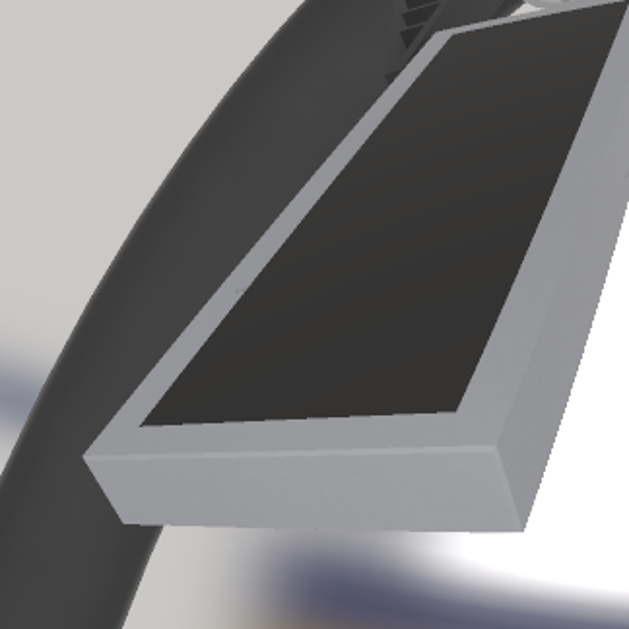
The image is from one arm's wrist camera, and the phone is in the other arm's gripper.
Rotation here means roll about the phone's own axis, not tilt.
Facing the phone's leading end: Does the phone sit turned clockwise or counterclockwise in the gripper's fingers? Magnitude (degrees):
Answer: Clockwise, 2°
